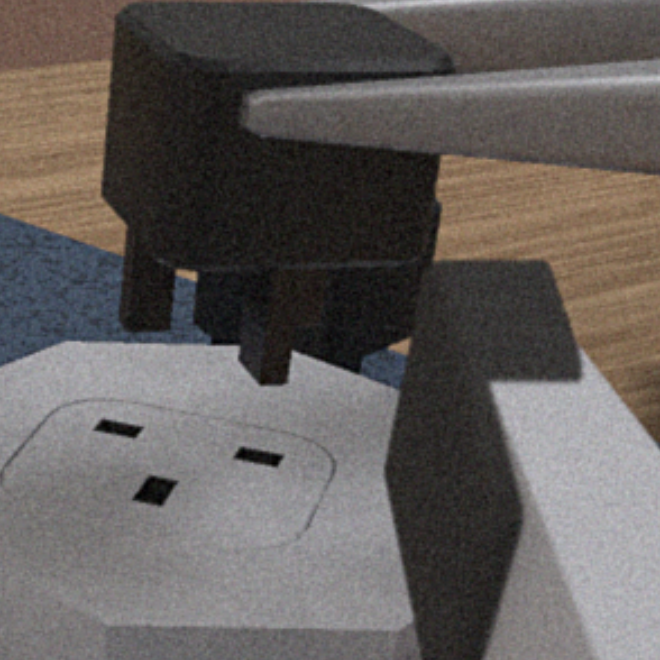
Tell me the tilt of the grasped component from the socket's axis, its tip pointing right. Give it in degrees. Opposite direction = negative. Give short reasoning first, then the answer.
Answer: Tip at [242, 352]
30 mm back along its center line: [269, 135]
If it were straight, that would be at [266, 136]
The difference has a component of 3.1 px right
At about 7.92 px/mm, that's 3.1 / 7.92 = 0.4 mm
Its rear end leans asin(0.4 / 30) = 1° that way, so its tip points left
=> -1

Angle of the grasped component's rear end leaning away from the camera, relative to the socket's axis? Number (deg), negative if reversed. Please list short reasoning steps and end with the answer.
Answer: If it were straight, the grasped component would be seen about 67° from end-on
It's seen about 68° from end-on
Its rear end leans 68 - 67 = 1° away from the camera, so its tip points towards the camera
=> 1

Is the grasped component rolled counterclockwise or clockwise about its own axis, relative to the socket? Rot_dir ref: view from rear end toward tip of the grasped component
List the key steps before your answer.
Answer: Across its tip, its midline runs from [142, 356] to [340, 348]
Matched to the socket, that would run from [142, 333] to [346, 372]
So it's rolled about 34° counterclockwise
=> Counterclockwise

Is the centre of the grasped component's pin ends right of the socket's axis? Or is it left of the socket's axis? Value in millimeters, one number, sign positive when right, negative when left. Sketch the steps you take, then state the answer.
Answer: Tip at [242, 352], socket at [170, 468]
Gap along the axis ≈ 24.1 mm
Pushed straight in, it lands at [225, 509]
Its miss has a component of 59.0 px right
Scale that way ≈ 7.0 px/mm
Offset = 59.0 / 7.0 = 8.4 mm
=> 8.4

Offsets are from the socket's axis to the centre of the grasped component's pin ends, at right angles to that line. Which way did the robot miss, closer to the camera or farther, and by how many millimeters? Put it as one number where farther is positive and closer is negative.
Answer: -11.0 mm

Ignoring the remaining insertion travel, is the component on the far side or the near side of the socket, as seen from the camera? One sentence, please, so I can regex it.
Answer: It is on the near side.

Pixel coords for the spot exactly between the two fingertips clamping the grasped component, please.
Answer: [195, 72]

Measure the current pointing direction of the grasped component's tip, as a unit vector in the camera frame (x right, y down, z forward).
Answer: [-0.06, 0.89, 0.45]

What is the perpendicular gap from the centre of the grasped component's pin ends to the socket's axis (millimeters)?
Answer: 13.8 mm
